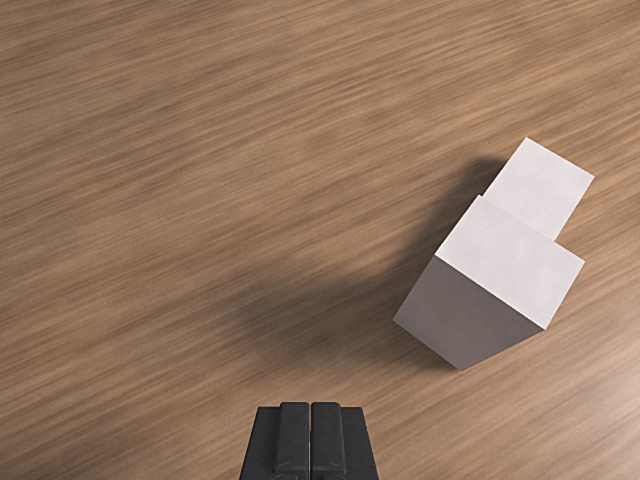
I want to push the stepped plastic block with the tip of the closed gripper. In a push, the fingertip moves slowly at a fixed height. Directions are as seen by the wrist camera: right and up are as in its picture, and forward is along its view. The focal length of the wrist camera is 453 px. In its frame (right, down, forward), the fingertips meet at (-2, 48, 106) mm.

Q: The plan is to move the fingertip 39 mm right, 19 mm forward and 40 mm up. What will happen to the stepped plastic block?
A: It slides along with almost no turn.
